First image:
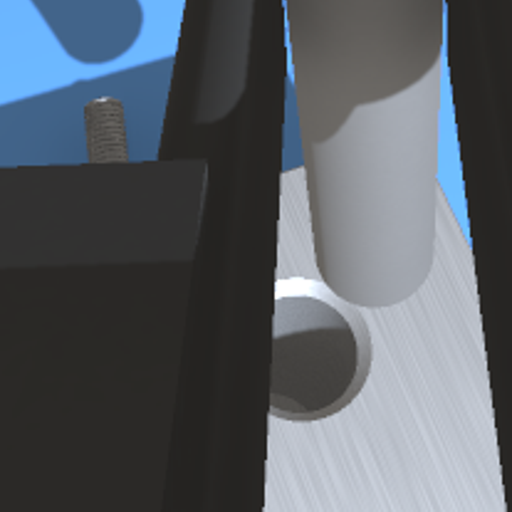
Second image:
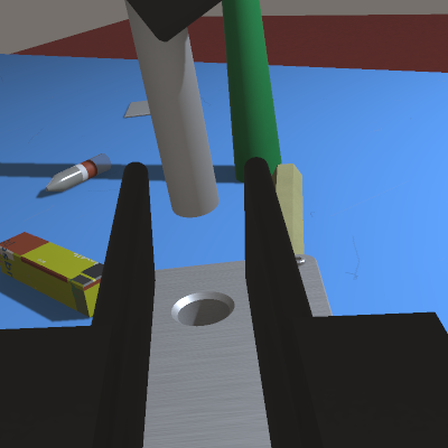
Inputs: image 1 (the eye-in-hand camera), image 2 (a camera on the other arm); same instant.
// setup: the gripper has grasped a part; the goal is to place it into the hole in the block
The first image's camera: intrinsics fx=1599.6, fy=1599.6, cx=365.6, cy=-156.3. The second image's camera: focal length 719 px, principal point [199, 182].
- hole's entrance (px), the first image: [300, 348]
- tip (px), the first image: [374, 249]
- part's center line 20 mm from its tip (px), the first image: [371, 166]
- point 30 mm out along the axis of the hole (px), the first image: [334, 241]
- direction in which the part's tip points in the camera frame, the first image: [0.02, 0.59, 0.81]
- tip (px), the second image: [195, 203]
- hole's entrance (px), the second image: [202, 308]
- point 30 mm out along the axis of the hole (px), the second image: [187, 206]
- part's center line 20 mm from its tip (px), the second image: [181, 136]
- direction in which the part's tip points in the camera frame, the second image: [0.17, 0.84, 0.51]
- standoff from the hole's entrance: 29 mm
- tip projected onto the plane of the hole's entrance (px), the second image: [209, 299]
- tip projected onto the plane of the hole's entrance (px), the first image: [337, 350]

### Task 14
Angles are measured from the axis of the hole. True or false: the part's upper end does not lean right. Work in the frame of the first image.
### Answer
true

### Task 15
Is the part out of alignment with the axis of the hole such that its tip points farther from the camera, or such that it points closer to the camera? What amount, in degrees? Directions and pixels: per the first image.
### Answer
4.6° farther

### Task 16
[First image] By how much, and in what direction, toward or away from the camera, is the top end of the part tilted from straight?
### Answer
4.6° toward the camera

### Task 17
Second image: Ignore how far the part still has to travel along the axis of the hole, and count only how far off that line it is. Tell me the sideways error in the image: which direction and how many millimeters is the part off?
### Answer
Right, 2 mm

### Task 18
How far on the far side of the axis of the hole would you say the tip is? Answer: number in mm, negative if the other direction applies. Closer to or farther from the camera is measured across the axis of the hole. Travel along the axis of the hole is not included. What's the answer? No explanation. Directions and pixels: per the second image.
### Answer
+4

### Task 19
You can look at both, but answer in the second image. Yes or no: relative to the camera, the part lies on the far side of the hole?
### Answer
Yes
